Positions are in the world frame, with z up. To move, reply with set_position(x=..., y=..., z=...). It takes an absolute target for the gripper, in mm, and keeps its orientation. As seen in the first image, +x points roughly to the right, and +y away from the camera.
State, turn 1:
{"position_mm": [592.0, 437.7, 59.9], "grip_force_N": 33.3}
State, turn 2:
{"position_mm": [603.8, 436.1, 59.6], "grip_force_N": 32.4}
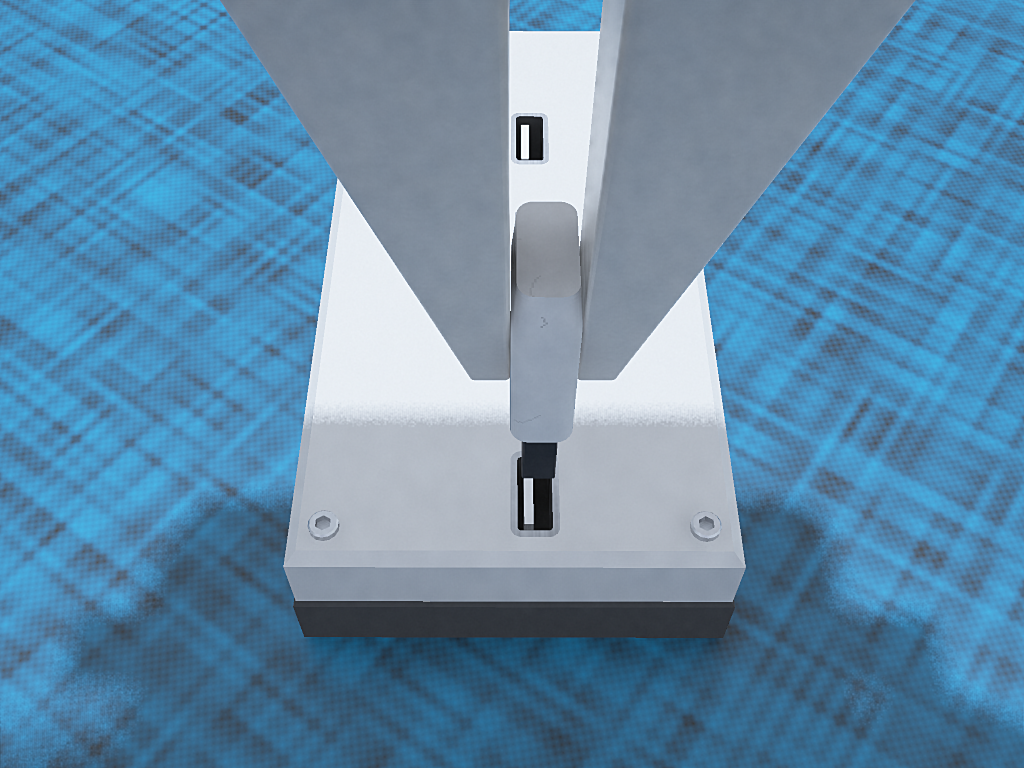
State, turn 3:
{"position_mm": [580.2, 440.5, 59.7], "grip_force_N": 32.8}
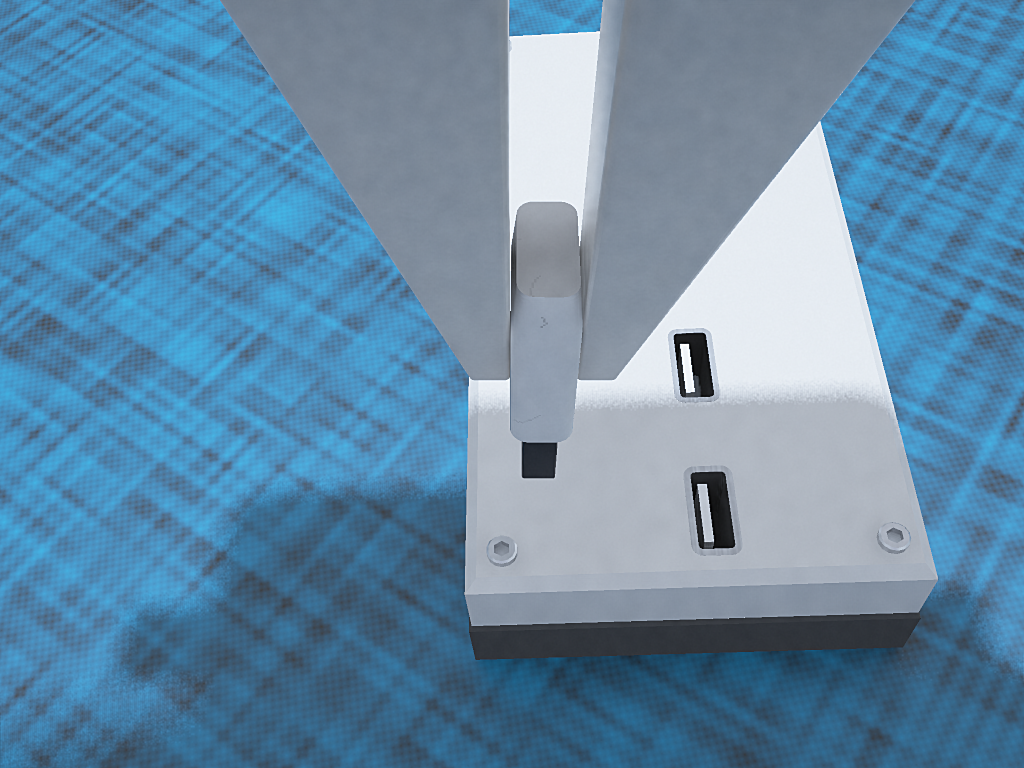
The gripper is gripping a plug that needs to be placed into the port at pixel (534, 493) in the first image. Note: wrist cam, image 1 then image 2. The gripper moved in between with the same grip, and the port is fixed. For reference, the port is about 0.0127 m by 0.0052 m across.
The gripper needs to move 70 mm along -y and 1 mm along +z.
set_position(x=580.2, y=370.5, z=60.7)

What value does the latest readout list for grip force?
32.8 N

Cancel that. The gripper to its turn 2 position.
set_position(x=603.8, y=436.1, z=59.6)
